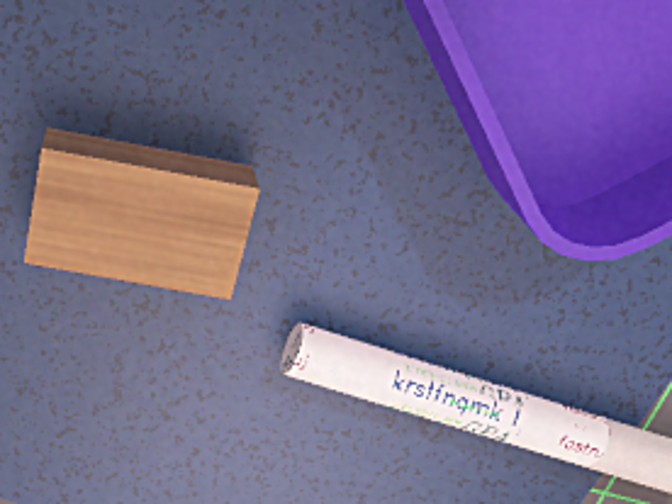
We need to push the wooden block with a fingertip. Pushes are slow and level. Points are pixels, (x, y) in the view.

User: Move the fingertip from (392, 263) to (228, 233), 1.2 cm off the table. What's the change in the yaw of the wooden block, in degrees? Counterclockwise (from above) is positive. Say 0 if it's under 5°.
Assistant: 0
